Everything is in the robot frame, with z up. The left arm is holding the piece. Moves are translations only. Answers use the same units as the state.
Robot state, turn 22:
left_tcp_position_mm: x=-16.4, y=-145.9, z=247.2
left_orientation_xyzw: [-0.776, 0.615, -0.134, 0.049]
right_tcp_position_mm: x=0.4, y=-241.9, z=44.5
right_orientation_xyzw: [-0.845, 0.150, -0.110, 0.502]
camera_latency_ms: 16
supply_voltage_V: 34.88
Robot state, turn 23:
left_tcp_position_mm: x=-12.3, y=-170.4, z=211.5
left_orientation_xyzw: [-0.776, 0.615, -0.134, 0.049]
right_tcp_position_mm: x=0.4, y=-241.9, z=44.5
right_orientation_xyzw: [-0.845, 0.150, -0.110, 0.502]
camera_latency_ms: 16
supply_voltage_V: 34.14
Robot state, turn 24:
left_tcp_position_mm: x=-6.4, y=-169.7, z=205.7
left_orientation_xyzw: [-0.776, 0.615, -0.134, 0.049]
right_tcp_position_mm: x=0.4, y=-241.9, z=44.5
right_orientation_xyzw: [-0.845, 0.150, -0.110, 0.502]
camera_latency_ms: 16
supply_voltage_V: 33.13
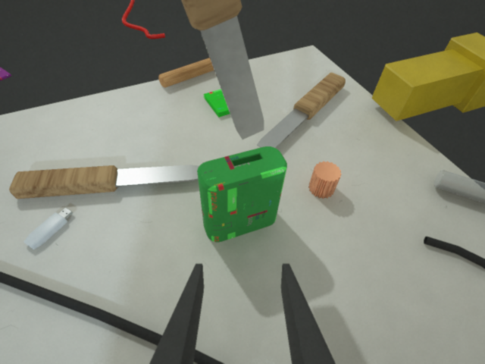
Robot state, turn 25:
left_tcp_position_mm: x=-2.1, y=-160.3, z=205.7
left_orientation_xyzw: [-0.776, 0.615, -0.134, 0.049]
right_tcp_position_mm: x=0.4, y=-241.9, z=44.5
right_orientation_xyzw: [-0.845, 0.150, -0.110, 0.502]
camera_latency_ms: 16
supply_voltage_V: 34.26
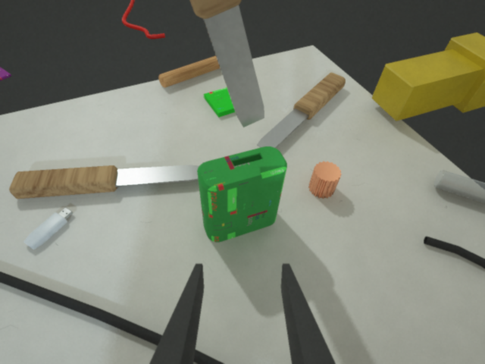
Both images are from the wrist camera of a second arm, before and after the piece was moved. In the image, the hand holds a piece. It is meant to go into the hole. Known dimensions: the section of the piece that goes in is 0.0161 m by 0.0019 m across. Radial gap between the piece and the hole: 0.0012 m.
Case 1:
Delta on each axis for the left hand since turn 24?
x=4.3, y=9.4, z=0.0
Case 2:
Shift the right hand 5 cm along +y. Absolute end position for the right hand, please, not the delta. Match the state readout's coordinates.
x=0.4, y=-191.9, z=44.5
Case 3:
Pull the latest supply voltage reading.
34.26 V
